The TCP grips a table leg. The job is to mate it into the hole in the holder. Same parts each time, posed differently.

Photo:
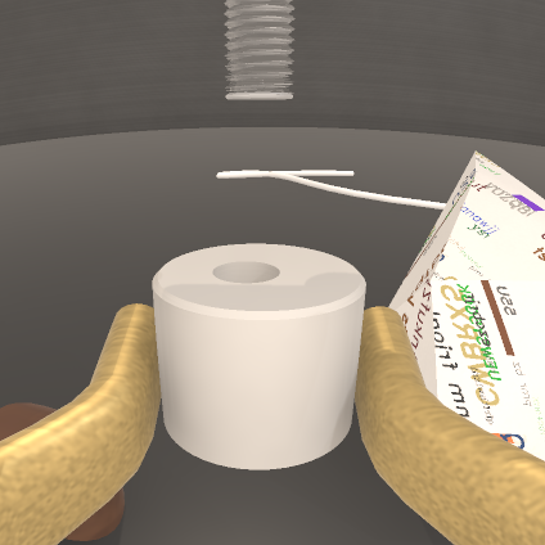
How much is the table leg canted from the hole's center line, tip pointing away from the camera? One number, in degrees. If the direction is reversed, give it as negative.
-3
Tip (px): (259, 98)
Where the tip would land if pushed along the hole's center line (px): (256, 272)
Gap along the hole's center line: 21 mm

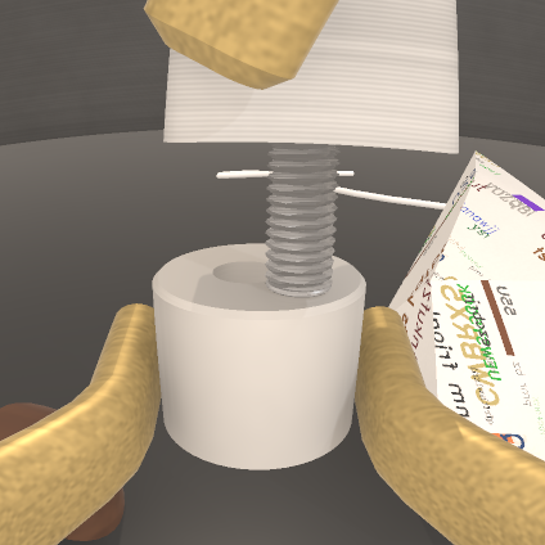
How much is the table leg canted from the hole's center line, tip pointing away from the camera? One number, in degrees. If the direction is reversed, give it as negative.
0
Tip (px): (298, 286)
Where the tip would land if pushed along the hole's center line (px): (298, 287)
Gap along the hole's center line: 0 mm

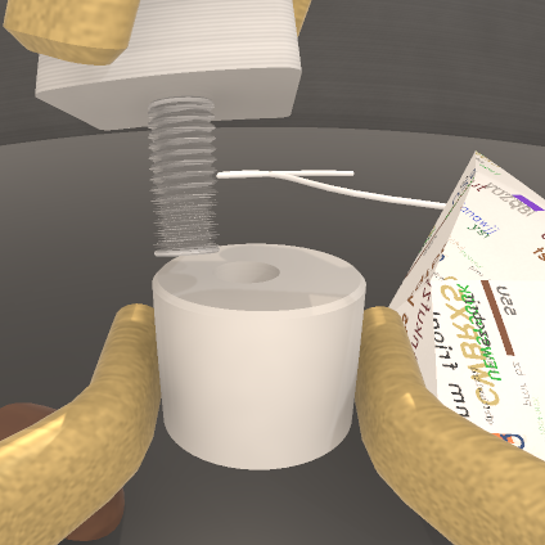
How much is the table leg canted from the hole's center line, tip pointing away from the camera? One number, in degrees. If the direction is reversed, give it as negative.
-14
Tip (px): (187, 253)
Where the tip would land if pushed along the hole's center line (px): (188, 283)
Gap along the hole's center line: 4 mm

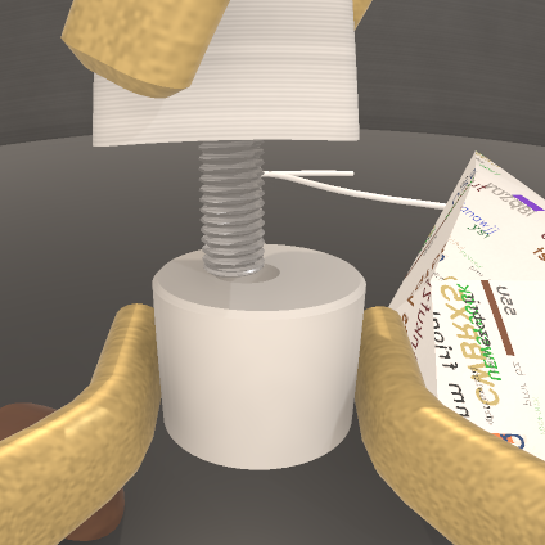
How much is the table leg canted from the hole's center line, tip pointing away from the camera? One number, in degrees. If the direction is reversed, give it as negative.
2
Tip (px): (233, 266)
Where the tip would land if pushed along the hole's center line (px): (233, 269)
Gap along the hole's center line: 0 mm

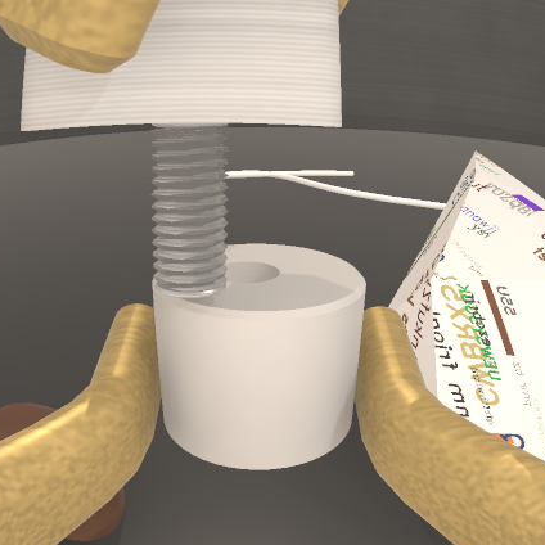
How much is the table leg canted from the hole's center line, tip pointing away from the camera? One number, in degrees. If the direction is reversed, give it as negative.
-2
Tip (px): (190, 287)
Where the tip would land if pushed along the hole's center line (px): (191, 301)
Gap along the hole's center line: 2 mm

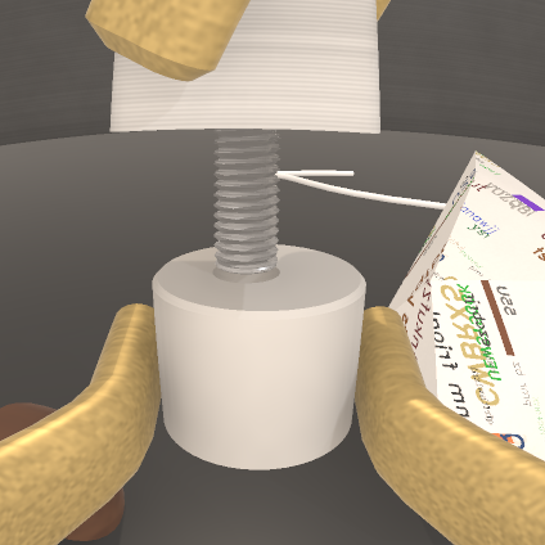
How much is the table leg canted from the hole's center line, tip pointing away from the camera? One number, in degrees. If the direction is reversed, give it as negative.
0
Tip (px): (246, 264)
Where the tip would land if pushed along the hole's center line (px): (246, 271)
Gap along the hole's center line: 1 mm

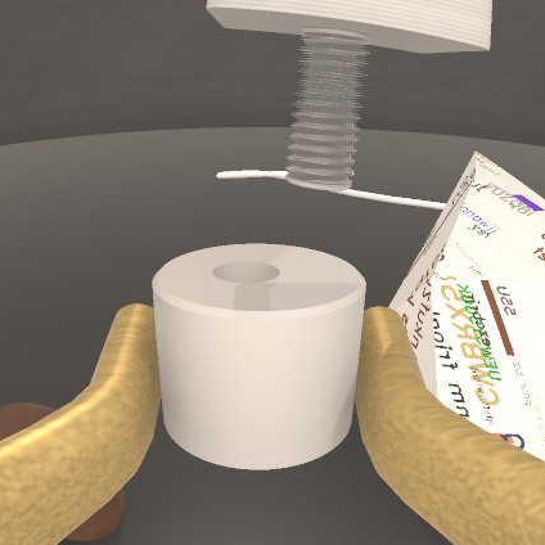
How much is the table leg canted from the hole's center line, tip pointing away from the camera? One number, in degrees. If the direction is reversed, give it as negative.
2
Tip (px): (318, 183)
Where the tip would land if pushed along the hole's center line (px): (313, 277)
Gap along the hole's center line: 12 mm

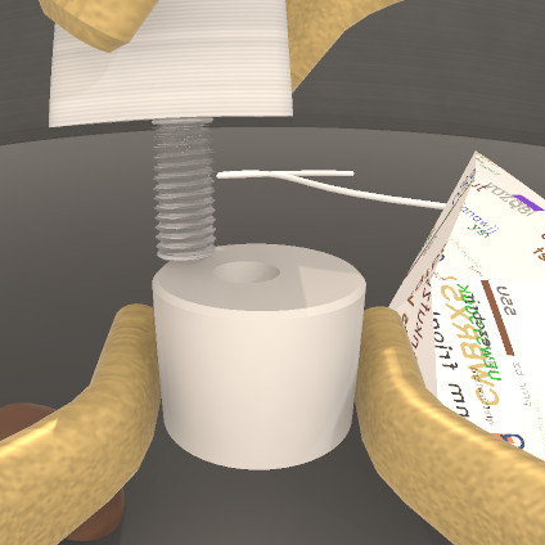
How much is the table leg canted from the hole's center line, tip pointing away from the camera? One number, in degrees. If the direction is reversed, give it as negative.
-3
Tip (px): (186, 254)
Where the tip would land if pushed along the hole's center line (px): (186, 262)
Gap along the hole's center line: 1 mm
